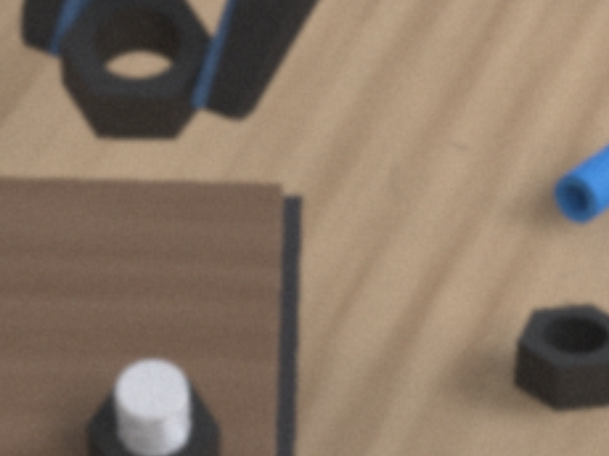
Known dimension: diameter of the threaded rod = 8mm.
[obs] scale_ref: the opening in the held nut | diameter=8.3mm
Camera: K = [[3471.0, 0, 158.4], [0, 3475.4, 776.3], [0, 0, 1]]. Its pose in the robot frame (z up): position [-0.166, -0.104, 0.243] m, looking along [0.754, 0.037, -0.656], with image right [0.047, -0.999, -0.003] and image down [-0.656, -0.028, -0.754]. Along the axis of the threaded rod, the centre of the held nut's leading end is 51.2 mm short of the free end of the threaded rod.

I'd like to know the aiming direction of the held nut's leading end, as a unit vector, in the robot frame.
[0.37, 0.00, -0.93]

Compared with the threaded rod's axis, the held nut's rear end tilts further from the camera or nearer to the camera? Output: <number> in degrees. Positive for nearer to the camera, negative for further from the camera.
-0.1

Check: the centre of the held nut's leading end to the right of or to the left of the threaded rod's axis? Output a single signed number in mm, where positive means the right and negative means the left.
0

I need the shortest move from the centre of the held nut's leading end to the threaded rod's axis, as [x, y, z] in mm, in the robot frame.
[0.0, 0.0, 0.0]

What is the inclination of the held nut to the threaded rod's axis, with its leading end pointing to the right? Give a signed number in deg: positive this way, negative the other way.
0.1

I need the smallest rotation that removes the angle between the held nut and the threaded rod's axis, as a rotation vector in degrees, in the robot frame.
[0, 0, 0]

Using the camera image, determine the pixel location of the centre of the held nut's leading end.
(139, 87)

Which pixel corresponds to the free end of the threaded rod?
(151, 389)

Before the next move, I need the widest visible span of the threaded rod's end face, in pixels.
71

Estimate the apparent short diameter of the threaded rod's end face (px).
59

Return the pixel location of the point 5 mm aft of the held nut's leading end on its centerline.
(138, 53)

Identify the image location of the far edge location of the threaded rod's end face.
(150, 359)

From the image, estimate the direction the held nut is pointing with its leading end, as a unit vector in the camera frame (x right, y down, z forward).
[0.02, 0.46, 0.89]

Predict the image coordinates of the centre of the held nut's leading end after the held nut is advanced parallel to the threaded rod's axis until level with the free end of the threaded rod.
(151, 388)

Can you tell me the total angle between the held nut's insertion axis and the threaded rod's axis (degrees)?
0.1
